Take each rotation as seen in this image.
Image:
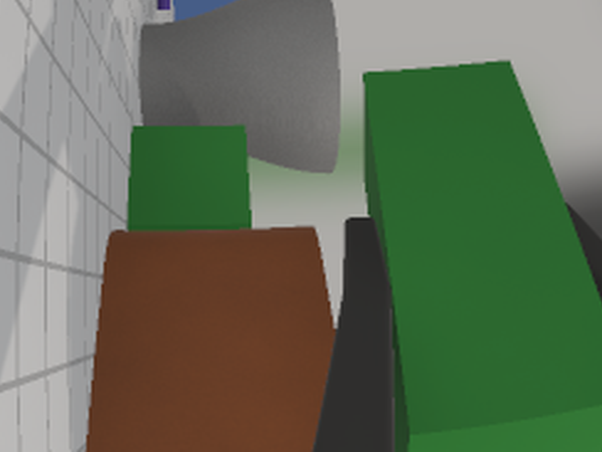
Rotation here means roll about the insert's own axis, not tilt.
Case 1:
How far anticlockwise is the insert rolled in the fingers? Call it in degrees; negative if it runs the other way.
+4
